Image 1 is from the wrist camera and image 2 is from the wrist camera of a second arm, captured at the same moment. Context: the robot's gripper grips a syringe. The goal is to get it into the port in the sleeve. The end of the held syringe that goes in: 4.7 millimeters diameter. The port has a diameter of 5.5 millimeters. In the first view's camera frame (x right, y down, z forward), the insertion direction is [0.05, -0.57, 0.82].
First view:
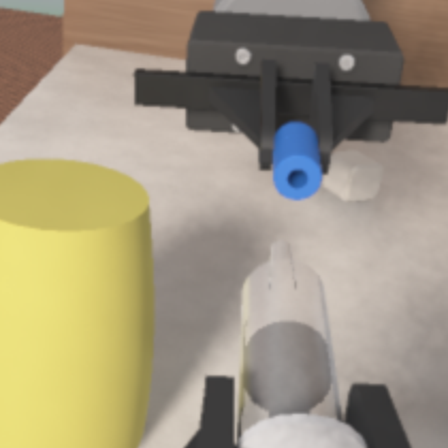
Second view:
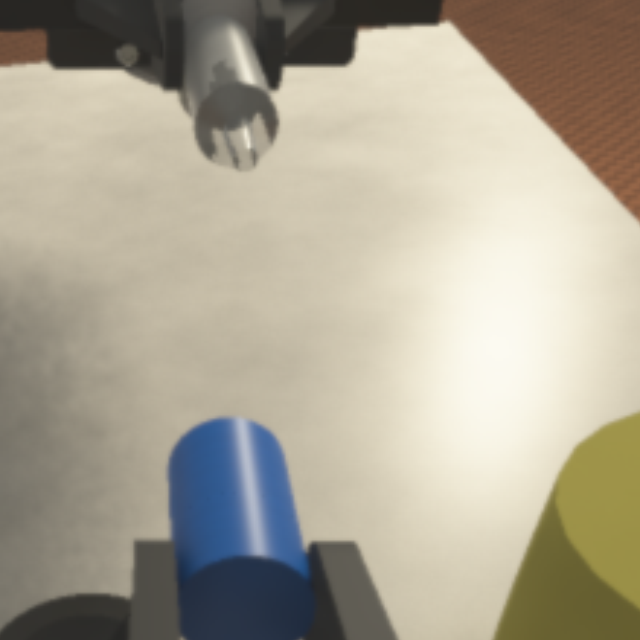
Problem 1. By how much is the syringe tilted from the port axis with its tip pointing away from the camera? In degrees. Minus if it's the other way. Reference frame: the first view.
2
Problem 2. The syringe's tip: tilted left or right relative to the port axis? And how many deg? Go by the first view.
1° left
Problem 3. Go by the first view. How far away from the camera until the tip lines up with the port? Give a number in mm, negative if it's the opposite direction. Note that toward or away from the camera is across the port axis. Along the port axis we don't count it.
14.9
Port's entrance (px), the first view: (297, 178)
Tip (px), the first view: (280, 249)
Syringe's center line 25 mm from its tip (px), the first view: (284, 324)
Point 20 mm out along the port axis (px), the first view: (300, 214)
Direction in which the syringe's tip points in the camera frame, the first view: [0.04, -0.54, 0.84]
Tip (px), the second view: (245, 159)
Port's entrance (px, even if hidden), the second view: (226, 466)
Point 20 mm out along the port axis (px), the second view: (215, 379)
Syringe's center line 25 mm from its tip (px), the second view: (231, 110)
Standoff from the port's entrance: 62.5 mm
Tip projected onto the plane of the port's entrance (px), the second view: (296, 346)
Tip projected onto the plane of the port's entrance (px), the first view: (278, 125)
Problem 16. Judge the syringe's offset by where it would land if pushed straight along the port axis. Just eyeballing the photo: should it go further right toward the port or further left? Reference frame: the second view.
It should go further left.
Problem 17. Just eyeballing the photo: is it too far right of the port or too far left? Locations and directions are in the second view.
It's too far right.
